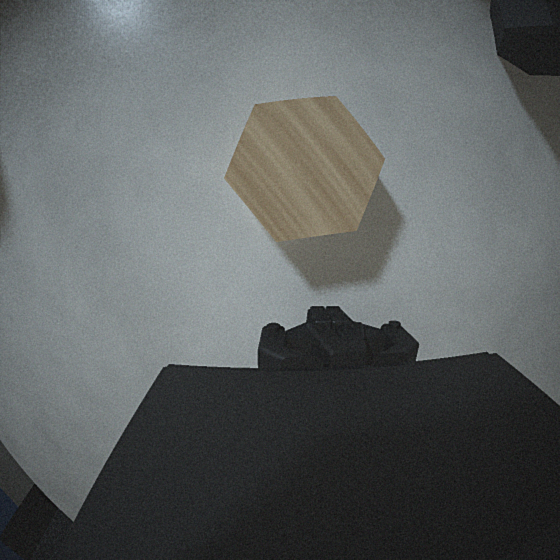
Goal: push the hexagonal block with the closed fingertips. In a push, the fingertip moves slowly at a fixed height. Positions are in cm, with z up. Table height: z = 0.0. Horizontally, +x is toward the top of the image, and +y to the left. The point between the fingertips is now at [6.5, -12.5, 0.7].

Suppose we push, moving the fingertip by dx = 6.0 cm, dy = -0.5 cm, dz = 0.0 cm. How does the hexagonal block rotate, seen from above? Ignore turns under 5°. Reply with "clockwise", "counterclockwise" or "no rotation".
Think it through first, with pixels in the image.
The push goes from [323, 332] to [339, 188].
In the image, it goes mostly up.
The center of mass is at [304, 168].
The push's line passes right of the center of mass.
Pushing up, right of the center of mass, turns it counterclockwise.
Answer: counterclockwise
